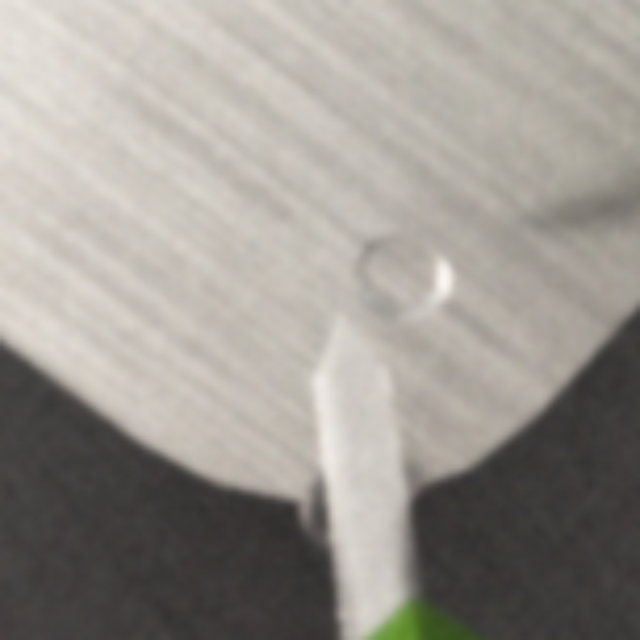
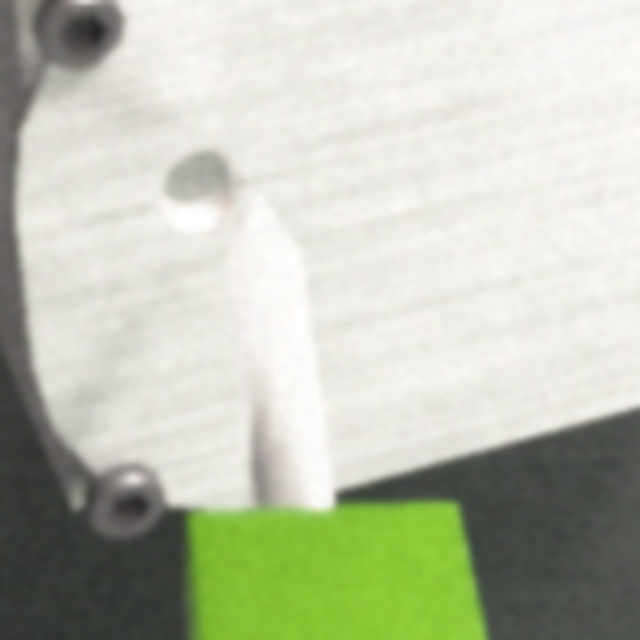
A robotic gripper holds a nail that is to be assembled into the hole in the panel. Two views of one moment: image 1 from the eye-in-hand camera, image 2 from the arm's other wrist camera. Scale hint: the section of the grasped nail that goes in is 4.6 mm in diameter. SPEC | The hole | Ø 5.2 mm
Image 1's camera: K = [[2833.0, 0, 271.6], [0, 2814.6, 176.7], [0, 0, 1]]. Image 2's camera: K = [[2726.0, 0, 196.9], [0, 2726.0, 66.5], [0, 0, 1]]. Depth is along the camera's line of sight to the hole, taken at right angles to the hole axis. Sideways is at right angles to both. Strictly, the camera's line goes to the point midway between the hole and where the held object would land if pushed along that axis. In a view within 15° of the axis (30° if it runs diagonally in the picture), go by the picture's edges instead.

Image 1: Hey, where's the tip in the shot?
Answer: (344, 319)
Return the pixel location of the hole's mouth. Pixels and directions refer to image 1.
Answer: (401, 277)
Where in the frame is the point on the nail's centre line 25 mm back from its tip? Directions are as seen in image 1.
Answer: (376, 565)
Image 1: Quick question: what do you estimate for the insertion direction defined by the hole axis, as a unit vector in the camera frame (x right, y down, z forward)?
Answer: [0.15, -0.36, 0.92]
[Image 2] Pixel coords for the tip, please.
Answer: (255, 201)
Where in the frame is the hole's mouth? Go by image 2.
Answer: (201, 189)
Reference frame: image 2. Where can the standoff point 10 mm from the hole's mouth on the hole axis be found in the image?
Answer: (249, 271)
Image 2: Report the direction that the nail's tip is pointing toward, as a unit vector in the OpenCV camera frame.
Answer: [-0.05, -0.53, 0.84]
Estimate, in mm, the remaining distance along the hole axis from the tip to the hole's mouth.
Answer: 5.9 mm
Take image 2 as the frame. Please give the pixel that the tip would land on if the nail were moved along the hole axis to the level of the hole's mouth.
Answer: (227, 154)
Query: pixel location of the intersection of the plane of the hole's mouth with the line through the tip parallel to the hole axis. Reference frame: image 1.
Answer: (355, 284)
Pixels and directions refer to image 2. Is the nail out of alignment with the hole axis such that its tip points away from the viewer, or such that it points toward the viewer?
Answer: Away
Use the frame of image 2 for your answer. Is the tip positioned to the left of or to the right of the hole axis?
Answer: Right
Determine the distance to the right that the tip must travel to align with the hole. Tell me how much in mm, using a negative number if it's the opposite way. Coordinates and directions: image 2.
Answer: -2.8
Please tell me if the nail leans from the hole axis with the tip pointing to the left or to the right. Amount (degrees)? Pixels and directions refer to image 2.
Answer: Right, 14°
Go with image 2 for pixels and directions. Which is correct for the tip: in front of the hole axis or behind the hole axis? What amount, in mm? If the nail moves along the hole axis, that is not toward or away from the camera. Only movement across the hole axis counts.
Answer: In front, 1.5 mm
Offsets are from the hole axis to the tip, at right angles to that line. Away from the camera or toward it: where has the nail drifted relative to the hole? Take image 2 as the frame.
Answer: Toward it
